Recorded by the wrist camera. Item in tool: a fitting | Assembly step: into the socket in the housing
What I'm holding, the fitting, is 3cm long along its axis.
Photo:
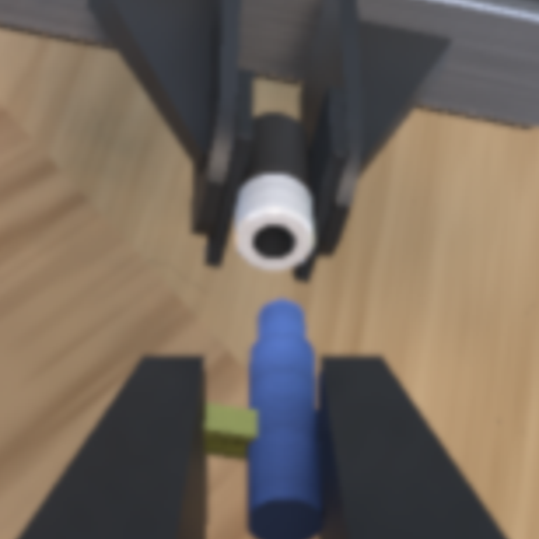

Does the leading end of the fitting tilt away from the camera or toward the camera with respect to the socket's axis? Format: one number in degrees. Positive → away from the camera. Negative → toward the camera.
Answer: 0

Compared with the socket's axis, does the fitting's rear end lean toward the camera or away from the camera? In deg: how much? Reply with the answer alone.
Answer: 0 degrees

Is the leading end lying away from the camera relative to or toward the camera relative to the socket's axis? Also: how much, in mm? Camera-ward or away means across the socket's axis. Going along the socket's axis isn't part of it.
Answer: Toward, 1.1 mm

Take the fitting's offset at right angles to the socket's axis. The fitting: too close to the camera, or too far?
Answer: Too close
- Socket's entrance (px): (274, 242)
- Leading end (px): (281, 316)
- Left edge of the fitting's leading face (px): (257, 317)
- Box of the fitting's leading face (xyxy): [257, 298, 304, 334]
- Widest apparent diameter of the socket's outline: 45 px
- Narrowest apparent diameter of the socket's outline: 36 px
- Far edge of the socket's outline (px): (274, 259)
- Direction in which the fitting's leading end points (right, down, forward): [0.00, -0.66, 0.75]

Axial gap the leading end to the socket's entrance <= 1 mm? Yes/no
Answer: No
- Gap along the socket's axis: 15.3 mm
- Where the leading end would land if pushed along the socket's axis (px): (280, 234)
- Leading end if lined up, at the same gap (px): (275, 324)
